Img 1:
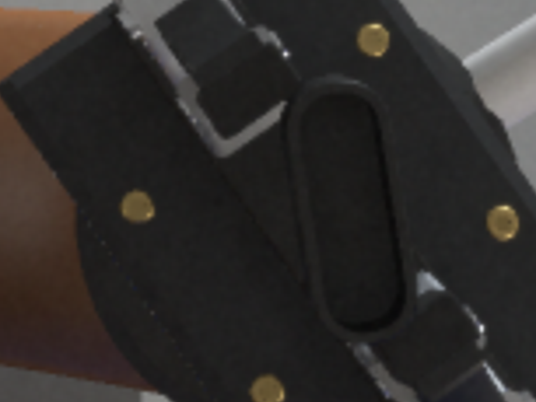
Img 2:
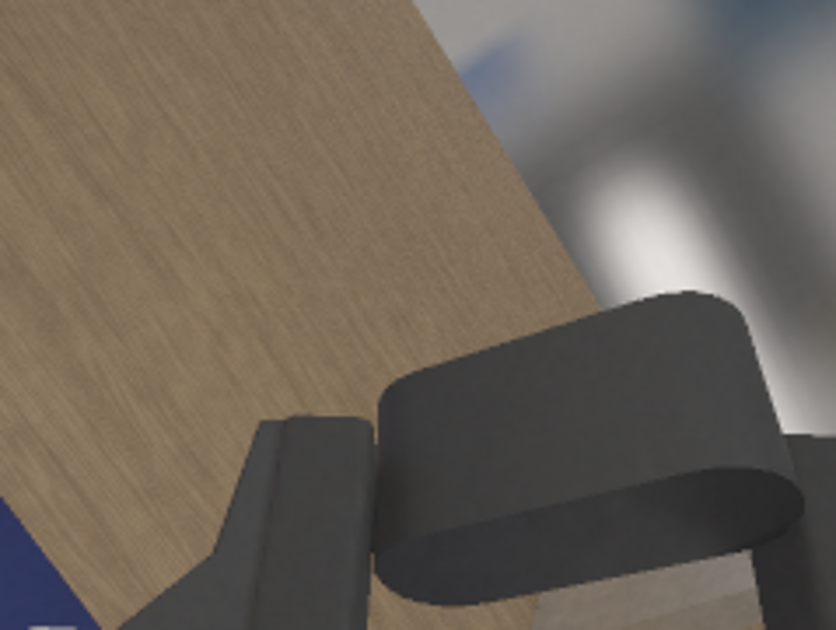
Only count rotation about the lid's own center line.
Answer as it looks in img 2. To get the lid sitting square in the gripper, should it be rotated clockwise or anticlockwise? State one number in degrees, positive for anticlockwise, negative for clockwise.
-26

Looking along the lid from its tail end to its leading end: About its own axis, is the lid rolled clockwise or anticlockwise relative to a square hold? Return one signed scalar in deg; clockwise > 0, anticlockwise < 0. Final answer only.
-26

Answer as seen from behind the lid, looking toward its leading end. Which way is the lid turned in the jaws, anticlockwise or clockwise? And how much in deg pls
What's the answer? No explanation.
anticlockwise, 26°

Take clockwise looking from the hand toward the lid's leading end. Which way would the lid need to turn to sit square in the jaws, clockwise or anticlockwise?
clockwise
